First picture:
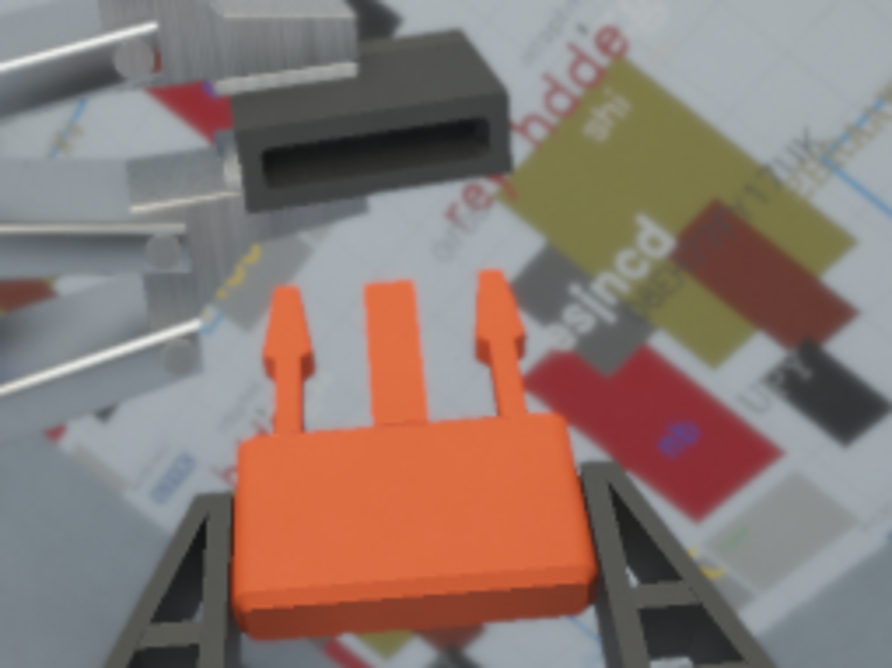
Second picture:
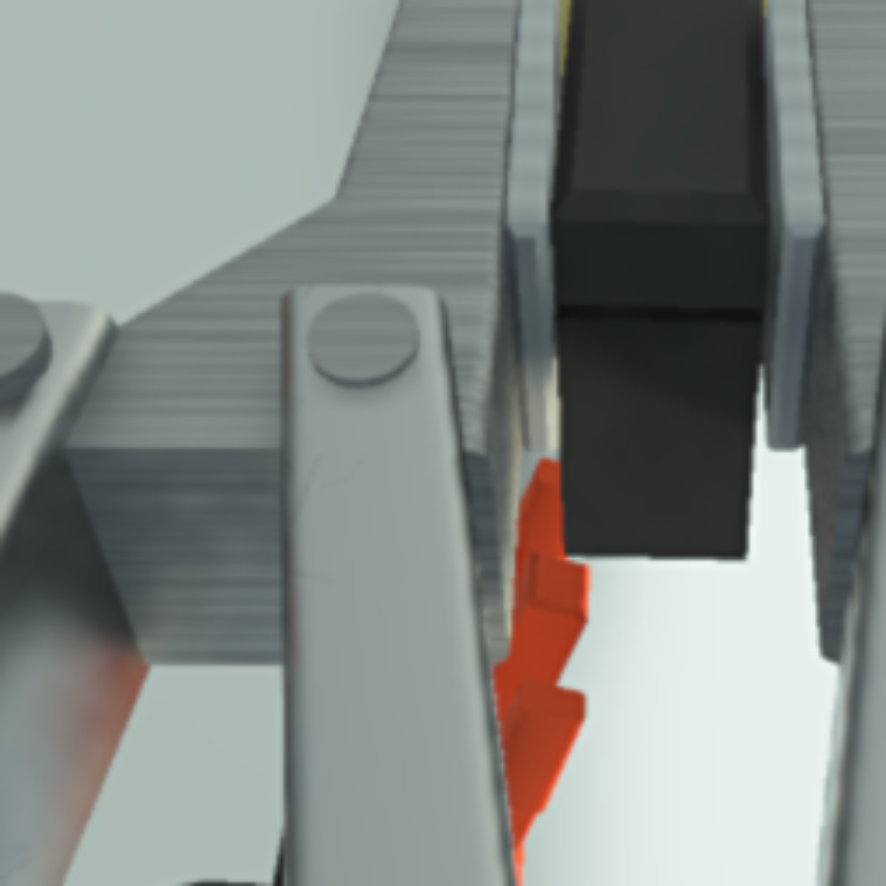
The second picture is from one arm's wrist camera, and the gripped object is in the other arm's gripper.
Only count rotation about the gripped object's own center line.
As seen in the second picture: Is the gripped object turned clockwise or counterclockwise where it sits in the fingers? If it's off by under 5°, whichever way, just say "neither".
neither
